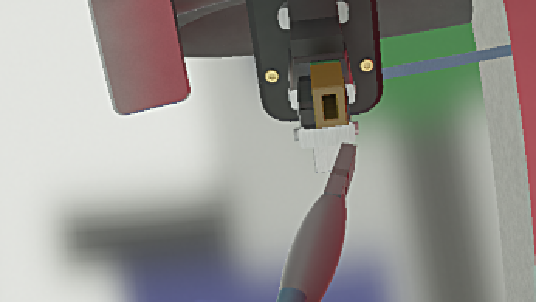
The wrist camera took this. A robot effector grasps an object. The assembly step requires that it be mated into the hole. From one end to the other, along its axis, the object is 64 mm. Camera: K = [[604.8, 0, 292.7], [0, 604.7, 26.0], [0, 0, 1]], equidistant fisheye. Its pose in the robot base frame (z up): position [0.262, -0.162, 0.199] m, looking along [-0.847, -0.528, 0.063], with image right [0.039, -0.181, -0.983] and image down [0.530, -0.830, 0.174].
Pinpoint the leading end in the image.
(348, 156)

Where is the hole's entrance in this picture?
(330, 107)

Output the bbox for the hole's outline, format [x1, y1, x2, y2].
[322, 94, 338, 120]

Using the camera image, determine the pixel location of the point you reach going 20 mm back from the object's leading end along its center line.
(328, 214)

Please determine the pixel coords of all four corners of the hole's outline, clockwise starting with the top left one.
(322, 96), (336, 94), (338, 118), (324, 120)

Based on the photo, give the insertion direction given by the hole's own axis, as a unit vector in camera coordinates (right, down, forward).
[-0.01, -0.32, 0.95]

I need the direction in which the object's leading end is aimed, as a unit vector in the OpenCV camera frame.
[0.26, -0.35, 0.90]

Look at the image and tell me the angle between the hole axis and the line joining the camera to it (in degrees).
26.5°

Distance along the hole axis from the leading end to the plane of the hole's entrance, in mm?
32.3 mm

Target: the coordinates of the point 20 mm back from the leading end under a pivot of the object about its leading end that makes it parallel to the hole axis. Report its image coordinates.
(357, 212)

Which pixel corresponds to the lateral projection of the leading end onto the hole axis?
(339, 174)

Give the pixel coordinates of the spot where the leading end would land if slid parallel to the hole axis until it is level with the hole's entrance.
(337, 92)

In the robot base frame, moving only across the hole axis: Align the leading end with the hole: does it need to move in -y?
Yes

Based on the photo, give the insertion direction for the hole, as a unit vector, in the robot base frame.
[-0.97, -0.23, 0.01]

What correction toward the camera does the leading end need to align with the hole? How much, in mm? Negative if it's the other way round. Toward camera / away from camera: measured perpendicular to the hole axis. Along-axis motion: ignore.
-4.1

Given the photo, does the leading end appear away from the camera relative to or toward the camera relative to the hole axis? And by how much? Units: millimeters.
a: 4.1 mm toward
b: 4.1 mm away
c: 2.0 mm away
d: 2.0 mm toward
a

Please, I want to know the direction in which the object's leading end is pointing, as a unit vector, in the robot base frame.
[-0.94, -0.23, -0.26]

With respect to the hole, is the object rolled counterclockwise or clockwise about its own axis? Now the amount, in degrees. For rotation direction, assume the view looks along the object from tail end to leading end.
Clockwise, 9.0°

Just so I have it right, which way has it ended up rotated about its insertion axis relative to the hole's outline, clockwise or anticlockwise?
Clockwise

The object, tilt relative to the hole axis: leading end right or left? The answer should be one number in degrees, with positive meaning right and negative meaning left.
+15.3

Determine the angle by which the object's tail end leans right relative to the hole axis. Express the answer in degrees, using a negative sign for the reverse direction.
-15.3

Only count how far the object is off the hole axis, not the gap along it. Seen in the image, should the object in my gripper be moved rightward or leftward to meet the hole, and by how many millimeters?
Leftward, 2.4 mm

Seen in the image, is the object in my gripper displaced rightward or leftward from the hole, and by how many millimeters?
Rightward, 2.4 mm

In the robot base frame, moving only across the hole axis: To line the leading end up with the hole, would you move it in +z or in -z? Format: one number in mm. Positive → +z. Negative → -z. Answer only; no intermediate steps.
+2.5

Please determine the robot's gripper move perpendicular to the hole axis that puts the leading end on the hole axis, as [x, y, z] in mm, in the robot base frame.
[1.0, -3.9, 2.5]
